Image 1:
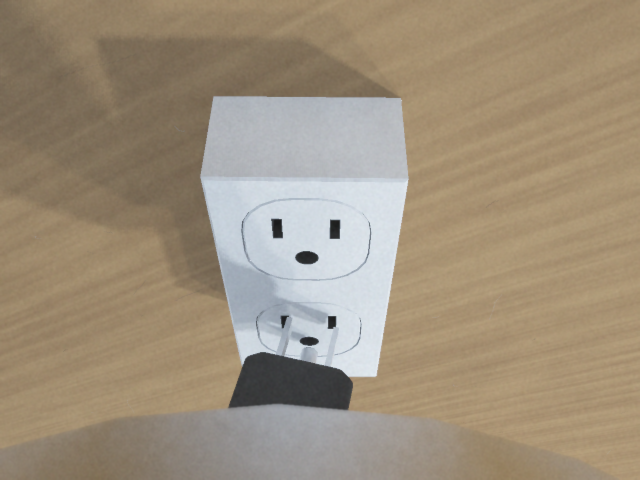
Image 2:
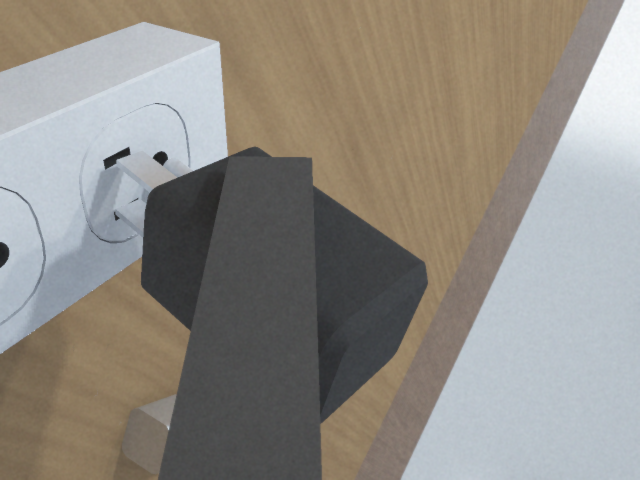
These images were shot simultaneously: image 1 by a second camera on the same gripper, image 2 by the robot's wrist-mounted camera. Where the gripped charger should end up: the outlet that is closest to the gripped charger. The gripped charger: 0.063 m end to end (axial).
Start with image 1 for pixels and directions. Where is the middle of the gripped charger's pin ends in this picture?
x=311, y=339
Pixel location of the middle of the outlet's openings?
x=308, y=331
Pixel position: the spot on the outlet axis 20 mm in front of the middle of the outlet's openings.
x=307, y=399
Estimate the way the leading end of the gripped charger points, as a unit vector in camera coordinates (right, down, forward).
[0.21, -0.70, 0.68]
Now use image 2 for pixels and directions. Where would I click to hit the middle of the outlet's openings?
x=140, y=174
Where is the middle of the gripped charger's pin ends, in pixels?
x=147, y=174
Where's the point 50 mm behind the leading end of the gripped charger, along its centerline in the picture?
x=320, y=310
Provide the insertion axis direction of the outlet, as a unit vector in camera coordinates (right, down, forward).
[-0.84, -0.34, 0.43]
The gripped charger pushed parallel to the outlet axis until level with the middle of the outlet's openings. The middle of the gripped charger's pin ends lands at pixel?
x=139, y=171
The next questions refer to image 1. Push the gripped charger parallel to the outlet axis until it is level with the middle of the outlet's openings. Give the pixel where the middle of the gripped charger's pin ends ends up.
x=311, y=331
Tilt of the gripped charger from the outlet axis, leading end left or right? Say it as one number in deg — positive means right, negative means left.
11.6
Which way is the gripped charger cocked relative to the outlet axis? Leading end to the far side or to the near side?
far side
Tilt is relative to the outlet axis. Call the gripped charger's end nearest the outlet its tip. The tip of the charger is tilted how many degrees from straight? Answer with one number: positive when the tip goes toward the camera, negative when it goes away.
-6.9°
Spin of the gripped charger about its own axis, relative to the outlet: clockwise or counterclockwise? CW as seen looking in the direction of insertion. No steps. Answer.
clockwise
